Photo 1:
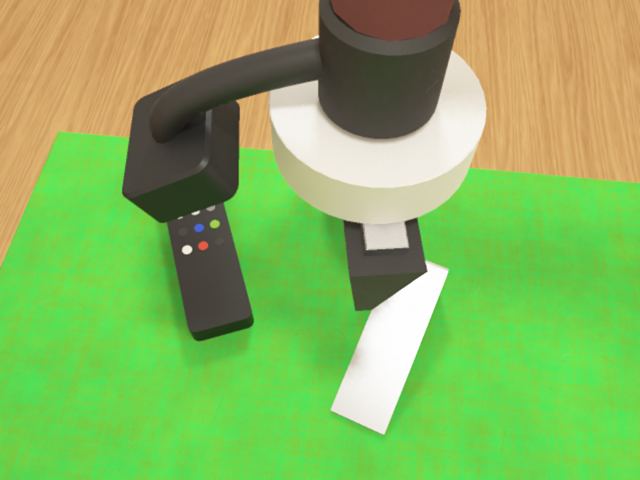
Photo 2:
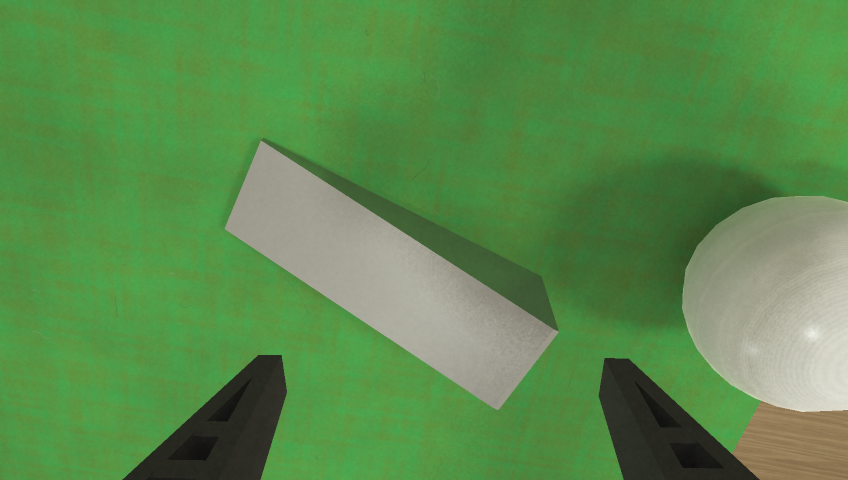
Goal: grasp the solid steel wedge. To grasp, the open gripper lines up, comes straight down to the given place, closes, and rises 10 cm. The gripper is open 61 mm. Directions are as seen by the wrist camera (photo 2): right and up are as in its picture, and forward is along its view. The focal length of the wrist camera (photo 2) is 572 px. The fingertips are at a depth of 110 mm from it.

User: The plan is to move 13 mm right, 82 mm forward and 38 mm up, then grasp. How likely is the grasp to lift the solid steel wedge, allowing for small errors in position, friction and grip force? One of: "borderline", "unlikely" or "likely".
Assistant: unlikely

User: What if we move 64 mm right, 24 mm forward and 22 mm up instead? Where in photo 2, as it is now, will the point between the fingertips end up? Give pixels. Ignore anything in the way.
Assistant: [711, 259]

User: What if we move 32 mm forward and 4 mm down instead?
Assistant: [437, 361]
